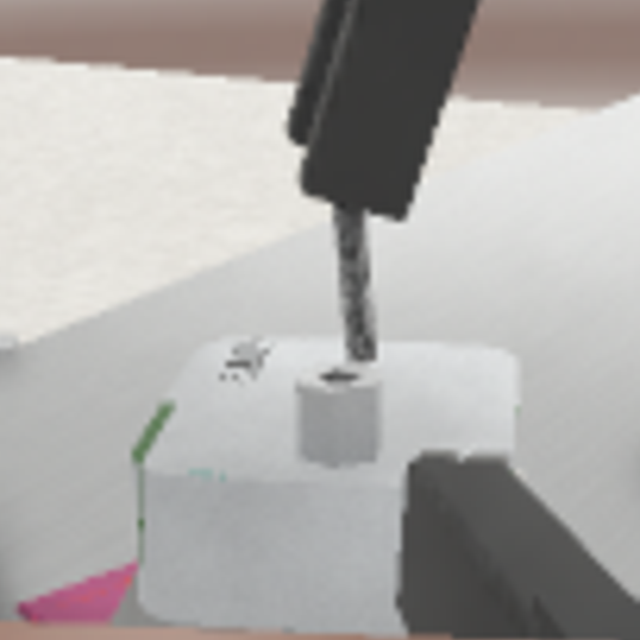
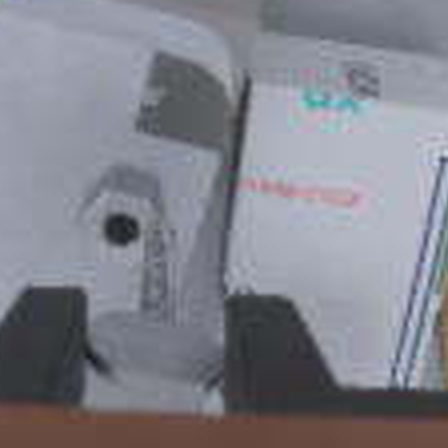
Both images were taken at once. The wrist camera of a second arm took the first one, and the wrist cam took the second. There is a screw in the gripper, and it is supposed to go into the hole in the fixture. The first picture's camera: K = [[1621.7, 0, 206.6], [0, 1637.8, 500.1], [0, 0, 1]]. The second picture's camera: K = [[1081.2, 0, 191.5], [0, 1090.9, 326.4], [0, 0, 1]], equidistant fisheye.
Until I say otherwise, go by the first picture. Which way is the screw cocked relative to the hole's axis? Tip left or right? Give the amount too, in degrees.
right, 5°
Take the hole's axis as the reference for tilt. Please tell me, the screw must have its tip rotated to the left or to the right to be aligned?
To the left.
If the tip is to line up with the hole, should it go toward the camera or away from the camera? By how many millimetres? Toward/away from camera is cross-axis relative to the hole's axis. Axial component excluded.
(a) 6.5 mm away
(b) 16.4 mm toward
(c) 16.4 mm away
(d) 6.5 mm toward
a
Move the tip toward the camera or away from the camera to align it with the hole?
away
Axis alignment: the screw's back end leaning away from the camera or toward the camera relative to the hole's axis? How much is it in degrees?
toward, 3°
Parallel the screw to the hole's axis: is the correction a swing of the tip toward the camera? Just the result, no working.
yes
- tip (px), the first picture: (362, 359)
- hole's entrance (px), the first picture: (339, 375)
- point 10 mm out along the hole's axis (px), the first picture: (339, 314)
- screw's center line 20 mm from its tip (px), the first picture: (351, 233)
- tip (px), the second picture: (159, 231)
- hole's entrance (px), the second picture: (120, 231)
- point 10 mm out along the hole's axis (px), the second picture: (114, 259)
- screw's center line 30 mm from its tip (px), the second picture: (155, 343)
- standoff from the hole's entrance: 5.0 mm
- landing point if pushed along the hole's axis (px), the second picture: (161, 218)
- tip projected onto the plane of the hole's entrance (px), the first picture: (362, 389)
